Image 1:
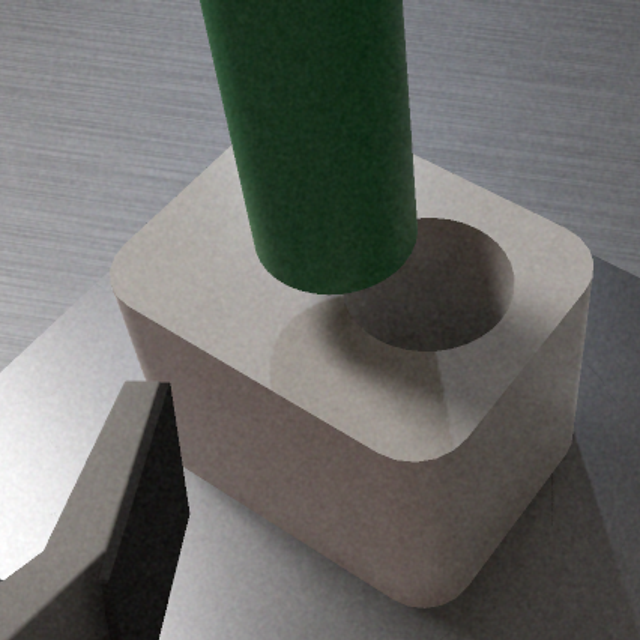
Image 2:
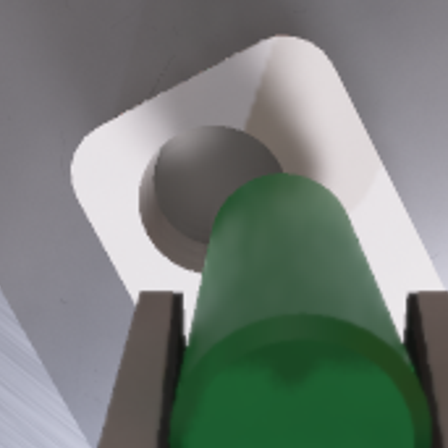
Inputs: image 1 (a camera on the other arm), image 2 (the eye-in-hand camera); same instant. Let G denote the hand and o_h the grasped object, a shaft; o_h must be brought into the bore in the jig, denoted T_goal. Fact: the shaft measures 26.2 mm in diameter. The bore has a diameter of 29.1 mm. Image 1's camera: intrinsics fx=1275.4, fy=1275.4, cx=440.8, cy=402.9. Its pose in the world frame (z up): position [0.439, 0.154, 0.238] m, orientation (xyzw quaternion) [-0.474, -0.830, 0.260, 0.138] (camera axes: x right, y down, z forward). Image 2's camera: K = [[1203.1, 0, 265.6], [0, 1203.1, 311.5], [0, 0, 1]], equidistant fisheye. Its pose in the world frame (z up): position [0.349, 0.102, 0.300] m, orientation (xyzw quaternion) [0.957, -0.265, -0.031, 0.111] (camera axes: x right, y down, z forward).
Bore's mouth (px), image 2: (213, 200)
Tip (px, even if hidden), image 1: (337, 239)
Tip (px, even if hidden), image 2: (282, 242)

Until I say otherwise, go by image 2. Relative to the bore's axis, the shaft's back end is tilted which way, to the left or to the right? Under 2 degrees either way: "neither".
neither

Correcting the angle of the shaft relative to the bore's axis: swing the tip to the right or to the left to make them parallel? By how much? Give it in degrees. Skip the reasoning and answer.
0 degrees
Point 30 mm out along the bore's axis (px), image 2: (205, 225)
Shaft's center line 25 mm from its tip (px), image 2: (284, 271)
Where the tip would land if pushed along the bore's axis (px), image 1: (342, 286)
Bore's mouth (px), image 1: (428, 282)
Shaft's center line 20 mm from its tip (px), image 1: (323, 148)
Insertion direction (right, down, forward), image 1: [0.02, 0.56, 0.83]
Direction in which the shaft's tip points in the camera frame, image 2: [-0.01, -0.24, 0.97]

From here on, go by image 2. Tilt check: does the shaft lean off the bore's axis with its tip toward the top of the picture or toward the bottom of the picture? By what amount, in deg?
1 degree up

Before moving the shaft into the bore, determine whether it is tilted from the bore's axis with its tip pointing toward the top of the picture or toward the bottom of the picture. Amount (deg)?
1 degree up

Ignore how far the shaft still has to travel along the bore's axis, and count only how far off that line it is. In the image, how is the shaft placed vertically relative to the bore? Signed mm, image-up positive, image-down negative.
-6 mm

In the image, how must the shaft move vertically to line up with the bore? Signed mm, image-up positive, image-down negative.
+6 mm
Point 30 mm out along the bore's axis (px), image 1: (423, 153)
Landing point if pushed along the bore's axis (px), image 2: (281, 231)
